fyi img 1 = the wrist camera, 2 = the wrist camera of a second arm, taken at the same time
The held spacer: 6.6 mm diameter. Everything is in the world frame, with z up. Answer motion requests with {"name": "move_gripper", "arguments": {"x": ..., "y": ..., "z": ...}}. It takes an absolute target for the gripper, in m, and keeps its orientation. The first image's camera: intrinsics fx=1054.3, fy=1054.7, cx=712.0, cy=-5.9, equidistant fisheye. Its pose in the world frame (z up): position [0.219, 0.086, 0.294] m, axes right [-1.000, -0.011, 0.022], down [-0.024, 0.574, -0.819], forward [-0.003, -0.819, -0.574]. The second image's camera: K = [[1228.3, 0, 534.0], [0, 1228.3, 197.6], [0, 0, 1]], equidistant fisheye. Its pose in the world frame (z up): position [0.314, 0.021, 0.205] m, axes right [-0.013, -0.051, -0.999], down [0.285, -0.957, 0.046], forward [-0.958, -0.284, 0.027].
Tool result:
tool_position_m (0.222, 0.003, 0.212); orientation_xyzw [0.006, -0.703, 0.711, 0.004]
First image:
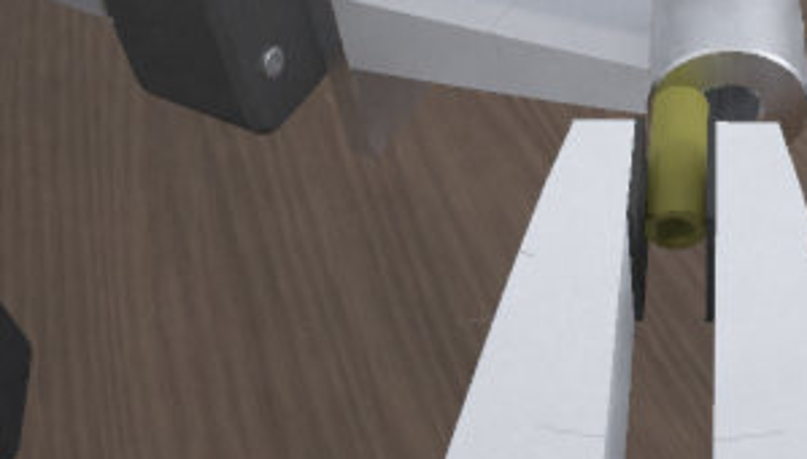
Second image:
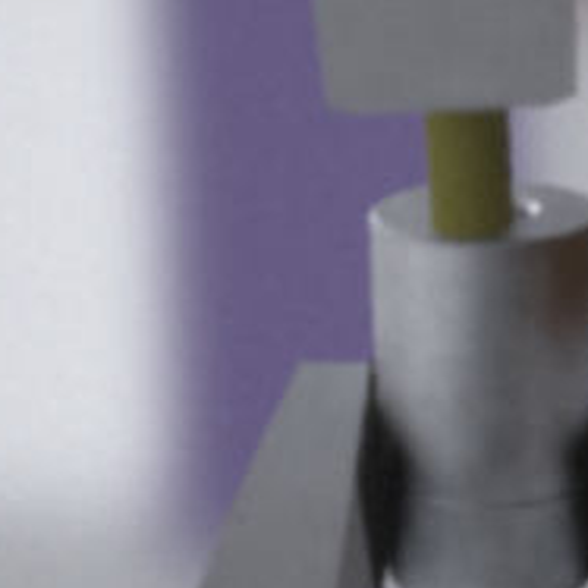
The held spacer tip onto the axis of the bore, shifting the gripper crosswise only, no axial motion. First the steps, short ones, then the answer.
Now at (0.222, 0.003, 0.212)
Move by (-0.006, 0.000, -0.001)
x: 0.222 - 0.006 = 0.216
y: 0.003 + 0.000 = 0.003
z: 0.212 - 0.001 = 0.211
Final answer: {"name": "move_gripper", "arguments": {"x": 0.216, "y": 0.003, "z": 0.211}}
